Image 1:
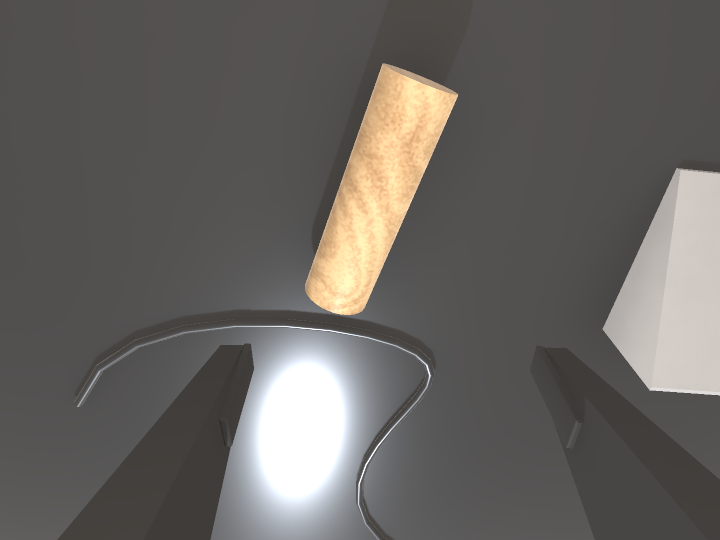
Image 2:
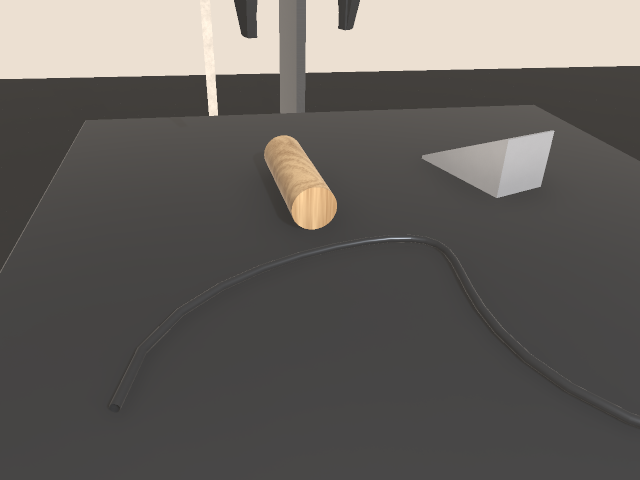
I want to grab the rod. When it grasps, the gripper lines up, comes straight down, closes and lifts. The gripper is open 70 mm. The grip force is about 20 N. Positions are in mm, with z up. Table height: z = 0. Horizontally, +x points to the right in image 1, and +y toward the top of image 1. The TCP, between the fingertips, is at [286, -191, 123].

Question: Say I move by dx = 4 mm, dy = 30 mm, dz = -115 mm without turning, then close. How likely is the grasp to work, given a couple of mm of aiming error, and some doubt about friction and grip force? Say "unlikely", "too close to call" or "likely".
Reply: likely

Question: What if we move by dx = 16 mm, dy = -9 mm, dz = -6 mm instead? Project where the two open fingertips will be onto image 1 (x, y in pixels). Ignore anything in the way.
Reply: [321, 366] and [577, 368]

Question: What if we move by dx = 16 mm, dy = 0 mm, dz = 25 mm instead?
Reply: [307, 436] and [653, 438]

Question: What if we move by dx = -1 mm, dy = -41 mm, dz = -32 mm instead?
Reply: [280, 385] and [476, 386]

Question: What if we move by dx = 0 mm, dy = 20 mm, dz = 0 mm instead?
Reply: [242, 289] and [548, 292]

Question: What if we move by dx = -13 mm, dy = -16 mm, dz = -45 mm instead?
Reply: [246, 306] and [444, 308]

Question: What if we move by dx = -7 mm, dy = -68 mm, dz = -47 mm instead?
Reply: [278, 405] and [446, 407]

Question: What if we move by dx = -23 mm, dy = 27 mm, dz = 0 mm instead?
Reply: [132, 260] and [451, 264]
